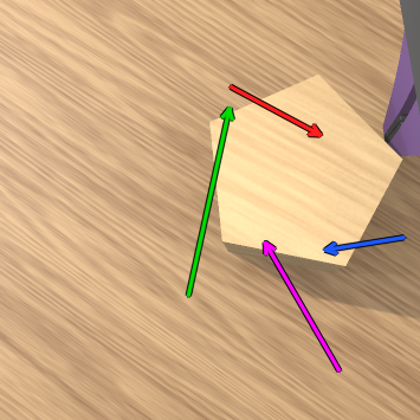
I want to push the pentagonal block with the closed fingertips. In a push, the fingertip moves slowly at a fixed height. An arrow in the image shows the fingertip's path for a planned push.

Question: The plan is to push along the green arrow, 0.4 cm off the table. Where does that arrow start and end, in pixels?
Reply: From (188, 295) to (229, 108)

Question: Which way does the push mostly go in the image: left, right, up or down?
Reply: up

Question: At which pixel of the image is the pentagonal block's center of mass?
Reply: (295, 183)

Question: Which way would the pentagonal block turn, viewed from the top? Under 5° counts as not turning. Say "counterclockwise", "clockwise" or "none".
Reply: clockwise
